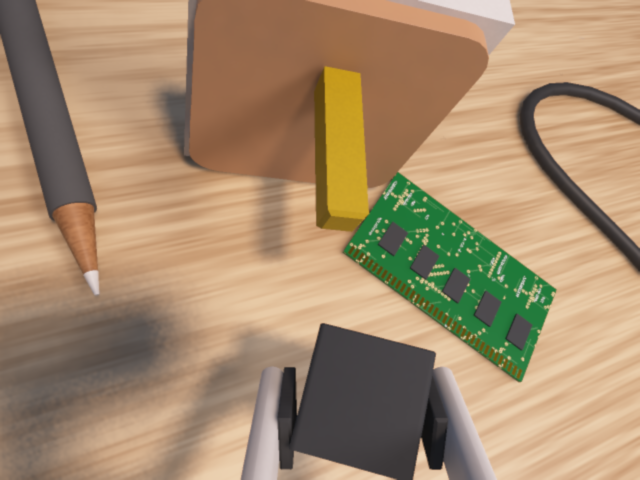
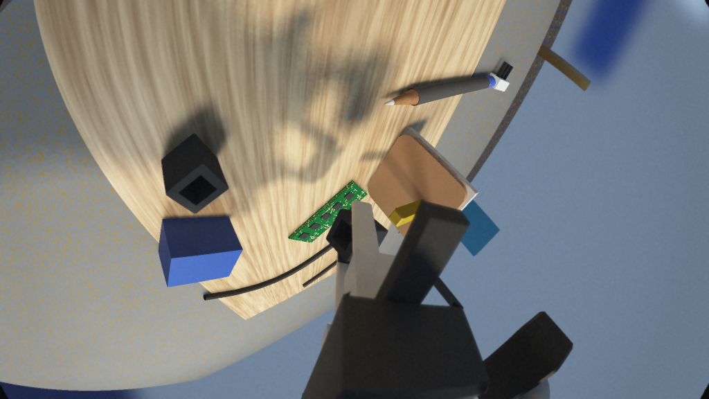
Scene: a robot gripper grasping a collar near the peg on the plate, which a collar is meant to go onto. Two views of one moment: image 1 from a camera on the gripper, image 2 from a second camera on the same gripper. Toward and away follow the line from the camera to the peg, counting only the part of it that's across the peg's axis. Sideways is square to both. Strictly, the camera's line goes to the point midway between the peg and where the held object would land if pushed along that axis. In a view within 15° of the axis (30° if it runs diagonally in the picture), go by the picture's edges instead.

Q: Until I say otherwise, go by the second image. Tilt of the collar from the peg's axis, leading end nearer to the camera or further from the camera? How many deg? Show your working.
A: Leading end at (368, 235)
20 mm back along its center line: (345, 234)
If it were straight, that would be at (344, 245)
The difference has a component of 3.2 px nearer to the camera
At about 1.17 px/mm, that's 3.2 / 1.17 = 2.7 mm
Its rear end leans asin(2.7 / 20) = 8° that way, so its leading end points further from the camera
Final answer: Further, 8°
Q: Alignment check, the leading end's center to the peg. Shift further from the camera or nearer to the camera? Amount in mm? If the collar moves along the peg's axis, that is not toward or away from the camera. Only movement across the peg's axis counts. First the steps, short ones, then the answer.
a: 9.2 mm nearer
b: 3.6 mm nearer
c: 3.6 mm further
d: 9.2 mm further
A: The second image: leading end at (368, 235), peg at (395, 218)
The first image: leading end at (373, 339), peg at (341, 224)
Let g be the gap along the axis, d the offset away from the second image's camera, and s the offset downward in the second image
s ≈ 3.9 mm
In the second image it looks 18.4 mm out along the axis: 0.62 g + 0.79 d - 0.01 s = 18.4
In the first image it looks 22.9 mm out along the axis: 0.92 g + 0.27 d - 0.3 s = 22.9
Solving: g = 25.1 mm, d = 3.6 mm
Final answer: b
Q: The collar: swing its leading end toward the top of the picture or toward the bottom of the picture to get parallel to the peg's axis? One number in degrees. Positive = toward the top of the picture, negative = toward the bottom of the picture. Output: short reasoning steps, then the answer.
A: Leading end at (368, 235)
20 mm back along its center line: (345, 234)
If it were straight, that would be at (344, 245)
The difference has a component of 9.3 px toward the top of the picture
At about 1.85 px/mm, that's 9.3 / 1.85 = 5.0 mm
Its rear end leans asin(5.0 / 20) = 14° that way, so its leading end points toward the bottom of the picture
Final answer: 14
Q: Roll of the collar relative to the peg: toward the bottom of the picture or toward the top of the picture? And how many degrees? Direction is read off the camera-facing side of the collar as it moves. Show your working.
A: Across its leading end, its midline runs from (361, 249) to (377, 220)
Matched to the peg, that would run from (358, 245) to (380, 224)
So it's rolled about 17° toward the top of the picture
Final answer: Up, 17°
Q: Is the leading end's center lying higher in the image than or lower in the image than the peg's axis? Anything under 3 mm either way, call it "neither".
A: Lower
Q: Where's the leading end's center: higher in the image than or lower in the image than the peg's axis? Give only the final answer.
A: Lower
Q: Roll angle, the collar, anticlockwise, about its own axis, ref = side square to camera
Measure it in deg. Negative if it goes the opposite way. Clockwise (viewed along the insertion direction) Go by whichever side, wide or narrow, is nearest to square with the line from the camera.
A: -35
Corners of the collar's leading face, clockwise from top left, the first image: (320, 321), (437, 351), (416, 354), (322, 330)
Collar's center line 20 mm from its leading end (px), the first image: (349, 446)
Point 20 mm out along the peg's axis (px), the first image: (345, 315)
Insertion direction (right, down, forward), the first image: [-0.02, -0.93, 0.37]
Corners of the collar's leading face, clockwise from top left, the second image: (365, 211), (389, 230), (371, 259), (351, 239)
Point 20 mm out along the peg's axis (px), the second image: (376, 225)
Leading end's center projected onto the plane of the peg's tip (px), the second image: (393, 225)
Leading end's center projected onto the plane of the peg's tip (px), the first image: (366, 222)
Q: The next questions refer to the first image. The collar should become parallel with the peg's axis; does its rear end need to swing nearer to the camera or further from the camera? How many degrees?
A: Nearer, 5°
